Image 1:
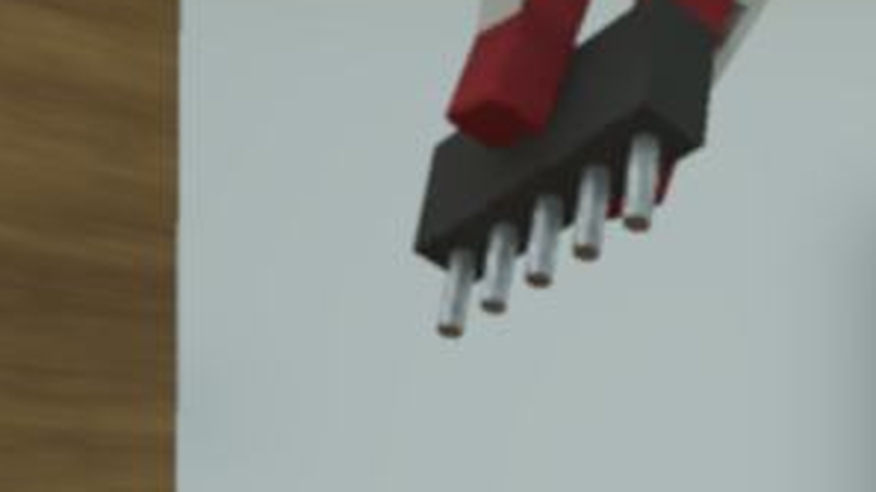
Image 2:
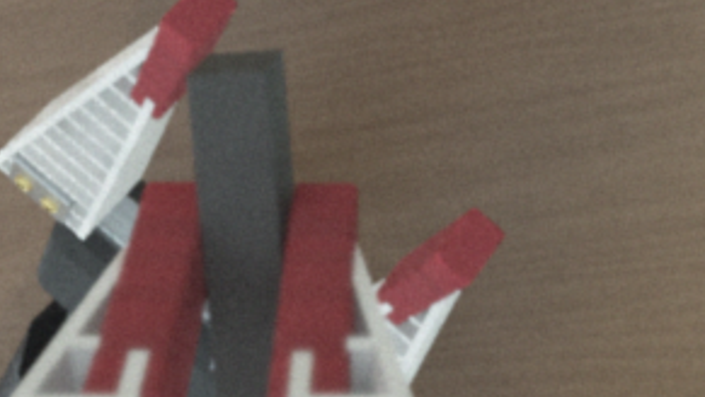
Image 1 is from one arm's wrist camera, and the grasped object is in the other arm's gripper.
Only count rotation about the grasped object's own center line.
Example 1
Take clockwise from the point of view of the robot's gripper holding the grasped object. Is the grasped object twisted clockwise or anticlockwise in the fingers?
Anticlockwise
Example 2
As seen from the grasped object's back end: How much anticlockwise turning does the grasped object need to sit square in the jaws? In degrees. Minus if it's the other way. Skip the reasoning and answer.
-5
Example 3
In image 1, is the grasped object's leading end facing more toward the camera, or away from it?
Toward
